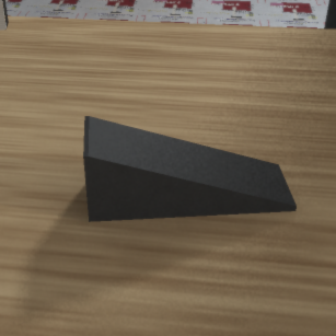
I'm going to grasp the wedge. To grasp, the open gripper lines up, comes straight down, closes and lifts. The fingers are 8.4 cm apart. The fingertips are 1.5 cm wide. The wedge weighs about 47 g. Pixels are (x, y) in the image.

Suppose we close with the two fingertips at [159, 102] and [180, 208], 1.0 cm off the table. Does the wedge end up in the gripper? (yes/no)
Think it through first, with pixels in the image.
Way in: clear.
The fingers overlap it by 1.5 cm from their tips.
Width at the pads: 2.9 cm
Once gripped, the pads press on it head-on.
Weight: about 47 g
Center of mass: [160, 174], 0.6 cm horizontally from the middle of where it's gripped
The pads can hold that.
Answer: yes
